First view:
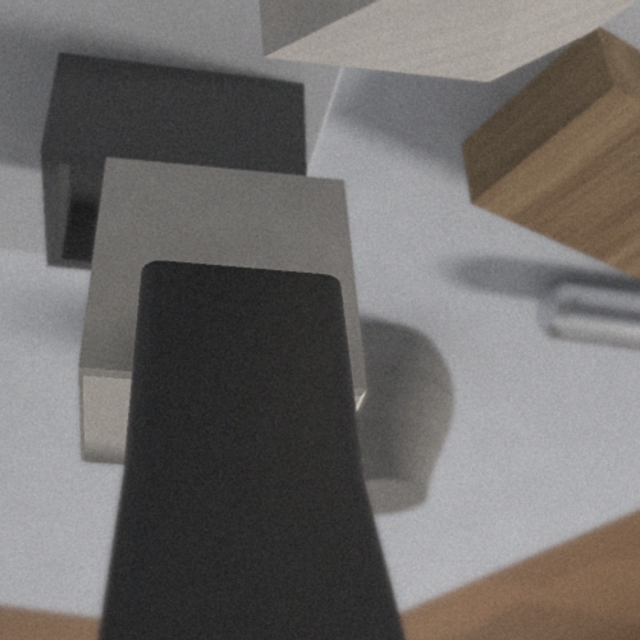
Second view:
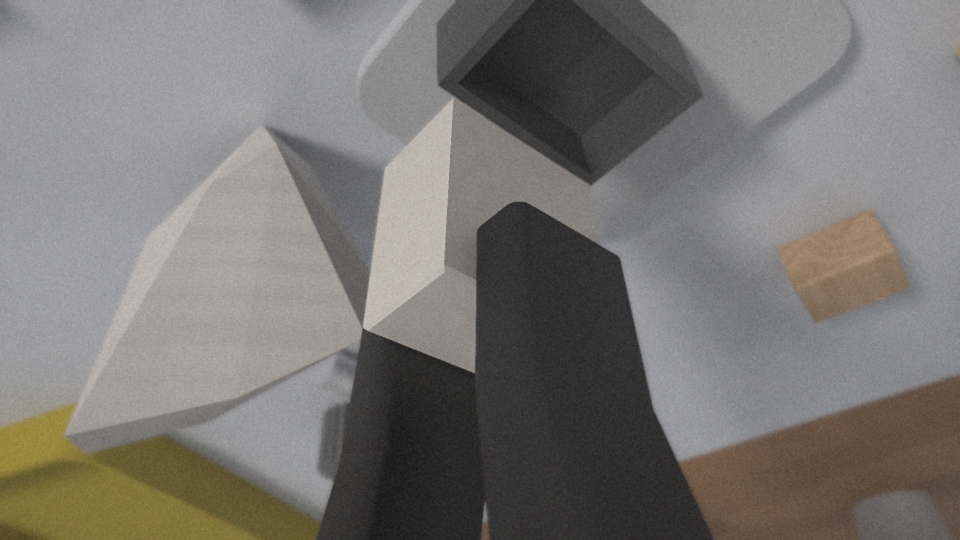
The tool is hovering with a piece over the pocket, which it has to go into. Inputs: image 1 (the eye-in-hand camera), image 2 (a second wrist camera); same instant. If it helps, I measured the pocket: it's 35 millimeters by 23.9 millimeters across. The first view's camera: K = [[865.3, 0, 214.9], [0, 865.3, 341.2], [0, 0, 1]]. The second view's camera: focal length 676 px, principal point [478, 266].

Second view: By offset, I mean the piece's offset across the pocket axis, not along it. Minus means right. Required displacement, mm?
-17.4 mm
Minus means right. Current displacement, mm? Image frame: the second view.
17.4 mm
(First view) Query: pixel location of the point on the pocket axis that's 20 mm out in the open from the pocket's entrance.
[159, 329]
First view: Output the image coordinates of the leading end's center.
[218, 220]
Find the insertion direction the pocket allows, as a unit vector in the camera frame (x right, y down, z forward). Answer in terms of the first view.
[0.03, -0.85, 0.53]
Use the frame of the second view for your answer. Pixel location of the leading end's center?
[488, 174]
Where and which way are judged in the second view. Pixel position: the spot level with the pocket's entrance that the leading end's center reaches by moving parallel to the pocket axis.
[485, 133]
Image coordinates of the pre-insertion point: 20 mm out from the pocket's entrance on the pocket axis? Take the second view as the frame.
[590, 162]
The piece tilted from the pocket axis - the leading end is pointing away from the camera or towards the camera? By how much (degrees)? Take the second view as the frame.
towards, 3°
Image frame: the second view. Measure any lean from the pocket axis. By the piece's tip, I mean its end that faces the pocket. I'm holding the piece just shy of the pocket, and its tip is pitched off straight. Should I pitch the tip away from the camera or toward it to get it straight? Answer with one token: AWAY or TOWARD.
AWAY
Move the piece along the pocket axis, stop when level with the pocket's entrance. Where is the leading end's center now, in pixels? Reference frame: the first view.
[220, 157]
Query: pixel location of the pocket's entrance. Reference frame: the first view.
[167, 226]
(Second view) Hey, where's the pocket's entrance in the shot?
[573, 90]
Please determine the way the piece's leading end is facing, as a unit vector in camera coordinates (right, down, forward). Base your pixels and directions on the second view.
[0.01, -0.80, 0.60]
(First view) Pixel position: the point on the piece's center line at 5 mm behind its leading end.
[217, 246]
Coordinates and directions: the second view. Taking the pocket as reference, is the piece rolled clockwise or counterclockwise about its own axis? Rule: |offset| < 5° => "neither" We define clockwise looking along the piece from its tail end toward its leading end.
neither
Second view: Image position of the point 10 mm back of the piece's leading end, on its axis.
[488, 216]
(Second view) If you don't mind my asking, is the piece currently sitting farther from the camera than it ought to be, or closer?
farther
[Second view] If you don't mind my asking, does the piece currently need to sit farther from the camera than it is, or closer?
closer
